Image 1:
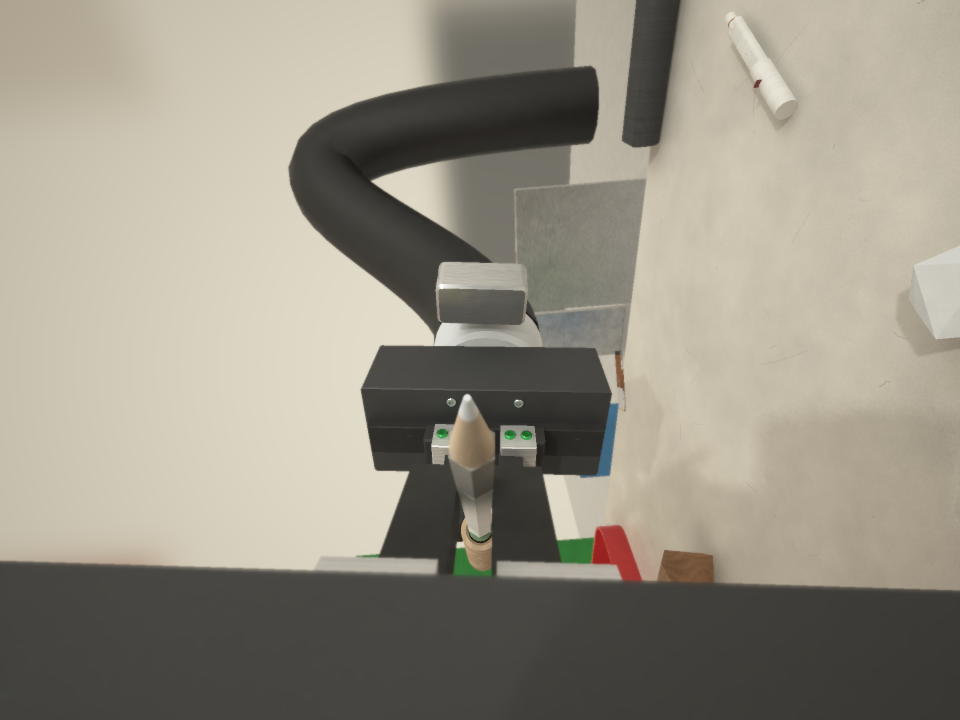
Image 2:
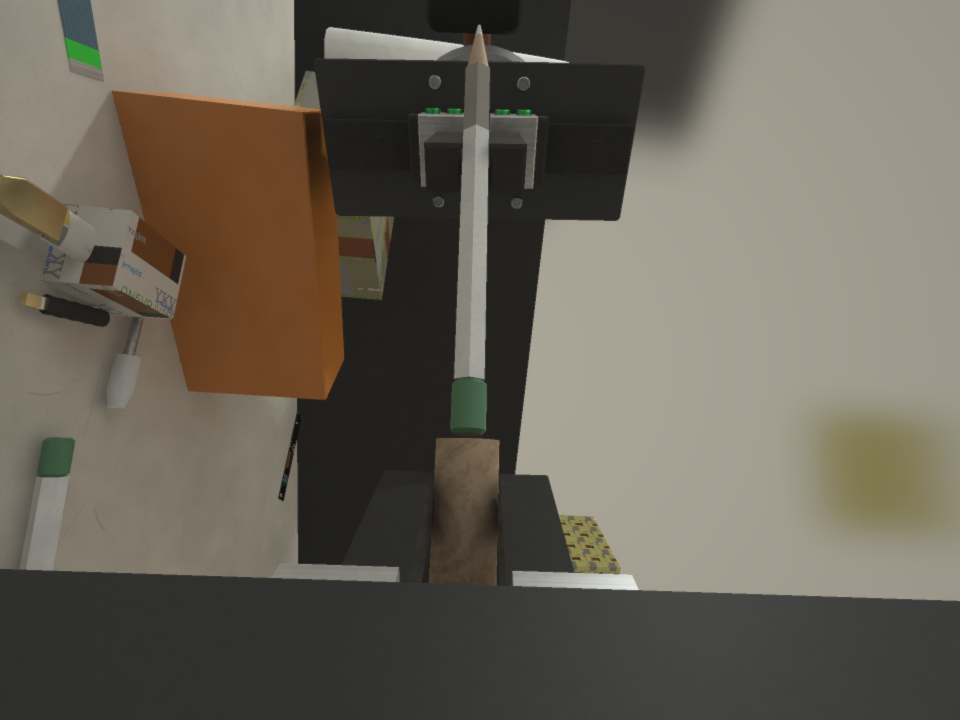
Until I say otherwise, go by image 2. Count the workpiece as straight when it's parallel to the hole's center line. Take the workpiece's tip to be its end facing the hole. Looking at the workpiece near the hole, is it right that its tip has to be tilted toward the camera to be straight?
No
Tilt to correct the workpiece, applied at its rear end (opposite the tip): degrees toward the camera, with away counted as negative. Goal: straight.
4.4°
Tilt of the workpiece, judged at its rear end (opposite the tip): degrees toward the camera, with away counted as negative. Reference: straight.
-4.4°
